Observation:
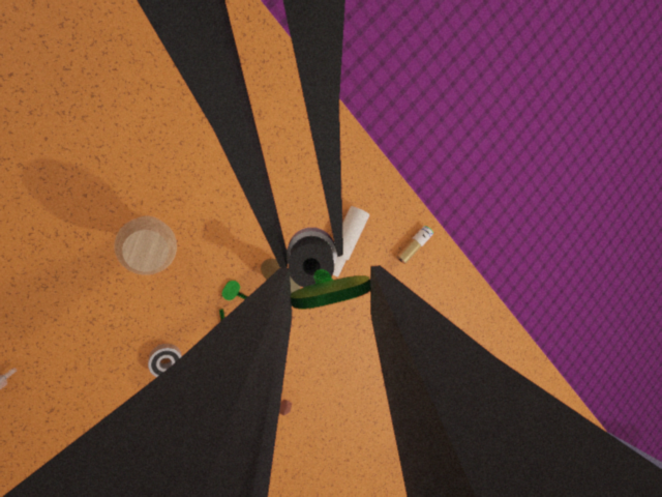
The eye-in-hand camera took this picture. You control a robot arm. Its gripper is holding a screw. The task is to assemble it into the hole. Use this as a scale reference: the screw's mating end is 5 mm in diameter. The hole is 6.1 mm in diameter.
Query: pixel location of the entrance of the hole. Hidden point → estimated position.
(311, 266)
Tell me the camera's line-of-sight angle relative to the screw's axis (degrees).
11
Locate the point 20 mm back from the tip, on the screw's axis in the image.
(328, 288)
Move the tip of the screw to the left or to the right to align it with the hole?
left
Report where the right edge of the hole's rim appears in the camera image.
(320, 266)
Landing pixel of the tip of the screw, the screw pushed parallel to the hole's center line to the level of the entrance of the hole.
(321, 267)
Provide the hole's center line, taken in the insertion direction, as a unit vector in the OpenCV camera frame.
[-0.02, -0.23, 0.97]
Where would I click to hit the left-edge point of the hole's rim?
(302, 266)
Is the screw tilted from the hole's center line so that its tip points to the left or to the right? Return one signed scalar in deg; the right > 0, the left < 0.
-5
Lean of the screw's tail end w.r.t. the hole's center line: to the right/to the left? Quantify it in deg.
5 deg right
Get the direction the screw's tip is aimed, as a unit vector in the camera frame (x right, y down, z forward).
[-0.10, -0.09, 0.99]
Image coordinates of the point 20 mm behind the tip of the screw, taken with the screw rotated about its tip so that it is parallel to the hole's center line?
(323, 298)
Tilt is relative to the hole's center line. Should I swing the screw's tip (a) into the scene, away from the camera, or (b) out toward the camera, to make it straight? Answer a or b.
b
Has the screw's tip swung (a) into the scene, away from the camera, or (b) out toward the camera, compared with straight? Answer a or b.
a
